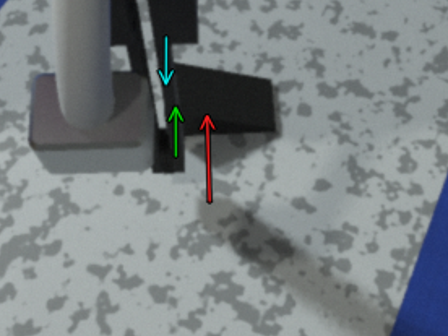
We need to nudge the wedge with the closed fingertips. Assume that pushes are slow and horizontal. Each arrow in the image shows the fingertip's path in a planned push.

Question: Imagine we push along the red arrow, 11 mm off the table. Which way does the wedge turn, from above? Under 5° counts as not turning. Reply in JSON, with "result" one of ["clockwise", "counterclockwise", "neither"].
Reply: {"result": "neither"}
